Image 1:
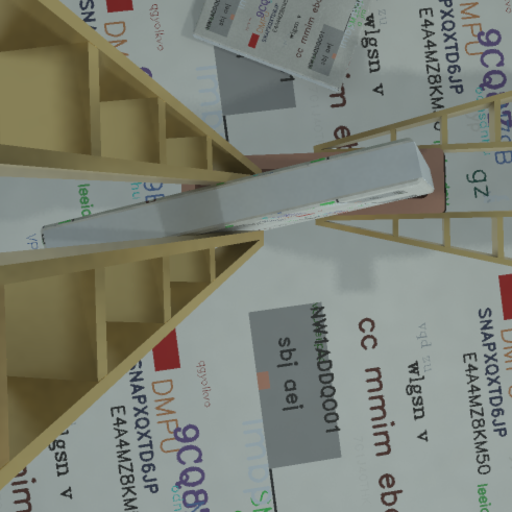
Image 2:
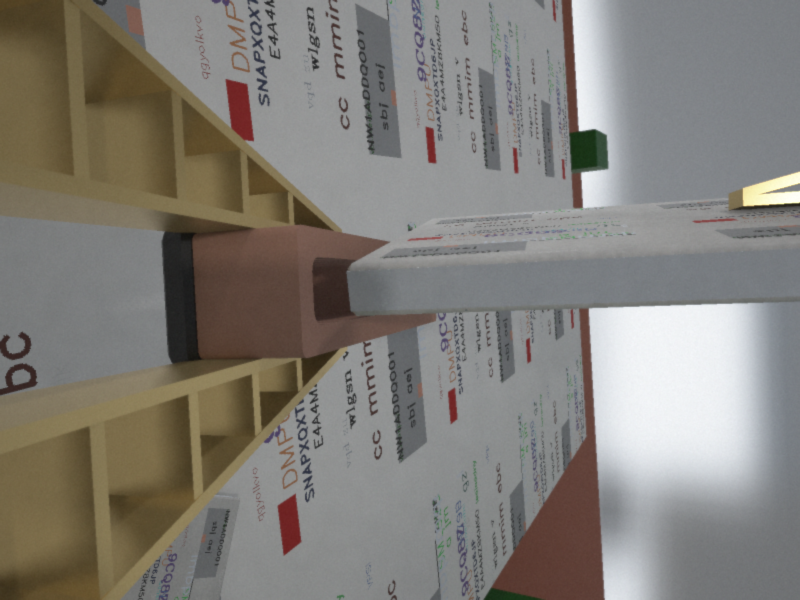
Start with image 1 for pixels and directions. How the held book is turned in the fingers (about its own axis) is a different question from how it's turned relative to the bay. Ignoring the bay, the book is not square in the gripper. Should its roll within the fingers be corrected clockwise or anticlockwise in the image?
Clockwise
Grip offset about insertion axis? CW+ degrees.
-11°
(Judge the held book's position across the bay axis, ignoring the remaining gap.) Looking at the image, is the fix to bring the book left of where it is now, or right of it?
The fix is to bring it left.
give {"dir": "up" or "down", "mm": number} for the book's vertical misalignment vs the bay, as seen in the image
{"dir": "down", "mm": 6.8}
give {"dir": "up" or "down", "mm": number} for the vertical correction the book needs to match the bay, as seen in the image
{"dir": "up", "mm": 6.8}
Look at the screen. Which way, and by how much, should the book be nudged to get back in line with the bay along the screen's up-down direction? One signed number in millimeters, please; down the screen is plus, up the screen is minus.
-6.8 mm
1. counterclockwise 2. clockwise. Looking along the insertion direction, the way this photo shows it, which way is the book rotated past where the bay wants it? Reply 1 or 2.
1
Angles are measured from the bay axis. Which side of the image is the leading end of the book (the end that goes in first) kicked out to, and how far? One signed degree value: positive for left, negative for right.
-3°
